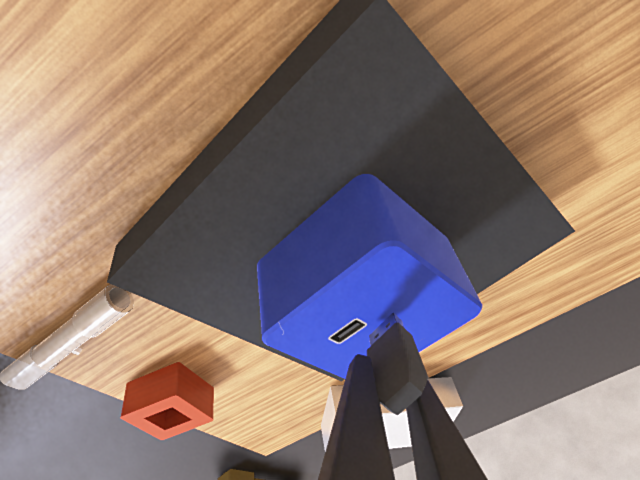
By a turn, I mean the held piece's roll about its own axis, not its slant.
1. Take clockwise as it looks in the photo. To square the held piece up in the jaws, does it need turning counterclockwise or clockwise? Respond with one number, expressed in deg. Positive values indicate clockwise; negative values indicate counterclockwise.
-23
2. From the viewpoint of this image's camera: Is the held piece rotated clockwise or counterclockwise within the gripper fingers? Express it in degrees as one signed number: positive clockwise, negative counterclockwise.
23
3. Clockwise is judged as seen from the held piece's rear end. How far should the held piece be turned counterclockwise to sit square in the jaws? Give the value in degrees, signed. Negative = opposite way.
23
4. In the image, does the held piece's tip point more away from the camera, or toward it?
Away
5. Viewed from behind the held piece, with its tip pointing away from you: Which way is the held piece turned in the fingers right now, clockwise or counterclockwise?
Clockwise
